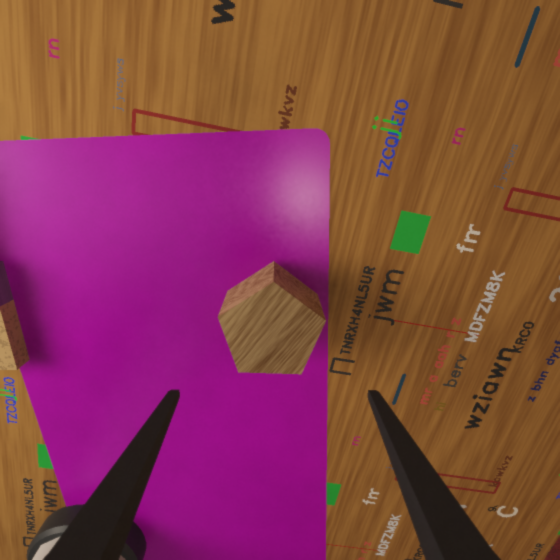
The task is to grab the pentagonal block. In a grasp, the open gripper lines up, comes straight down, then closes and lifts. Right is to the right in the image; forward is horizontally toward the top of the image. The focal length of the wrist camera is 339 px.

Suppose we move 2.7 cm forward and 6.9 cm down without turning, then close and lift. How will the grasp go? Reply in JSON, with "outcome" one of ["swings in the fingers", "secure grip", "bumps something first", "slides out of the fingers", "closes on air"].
{"outcome": "slides out of the fingers"}

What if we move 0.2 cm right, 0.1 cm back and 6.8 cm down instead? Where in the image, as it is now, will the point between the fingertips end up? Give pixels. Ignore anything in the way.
(277, 321)

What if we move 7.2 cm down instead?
(274, 316)
